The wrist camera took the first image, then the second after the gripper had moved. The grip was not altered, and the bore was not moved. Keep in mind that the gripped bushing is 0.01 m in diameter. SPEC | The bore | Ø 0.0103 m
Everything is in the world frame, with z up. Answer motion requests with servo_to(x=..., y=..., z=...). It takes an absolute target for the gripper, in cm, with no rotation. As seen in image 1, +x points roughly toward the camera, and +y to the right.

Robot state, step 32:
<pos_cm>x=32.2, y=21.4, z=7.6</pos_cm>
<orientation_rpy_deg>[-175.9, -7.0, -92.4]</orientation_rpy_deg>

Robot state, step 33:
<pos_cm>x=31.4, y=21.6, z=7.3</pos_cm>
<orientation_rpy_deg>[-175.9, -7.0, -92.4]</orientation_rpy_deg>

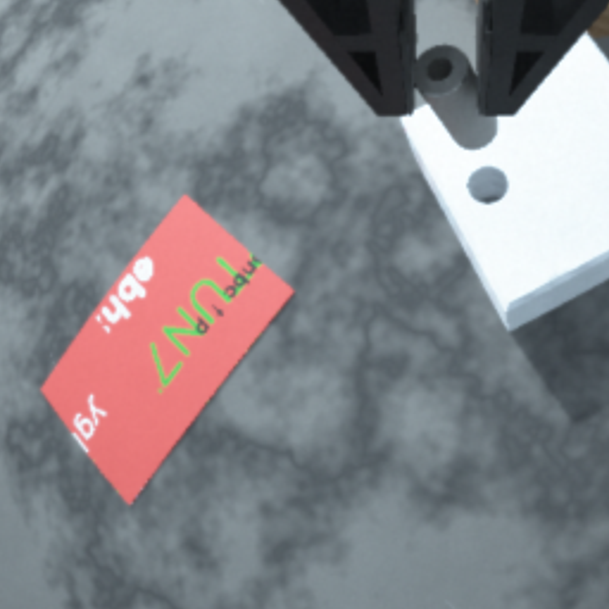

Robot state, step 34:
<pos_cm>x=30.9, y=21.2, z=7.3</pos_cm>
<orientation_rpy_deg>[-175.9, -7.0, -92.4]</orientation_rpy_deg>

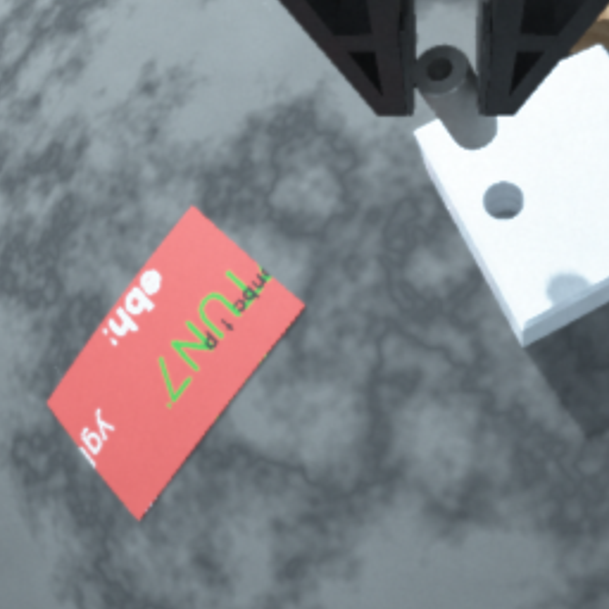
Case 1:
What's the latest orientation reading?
[-175.9, -7.0, -92.4]

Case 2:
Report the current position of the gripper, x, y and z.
x=30.9, y=21.2, z=7.3

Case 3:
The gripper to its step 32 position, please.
servo_to(x=32.2, y=21.4, z=7.6)

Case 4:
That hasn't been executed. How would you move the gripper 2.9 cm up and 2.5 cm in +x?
servo_to(x=33.4, y=21.2, z=10.2)
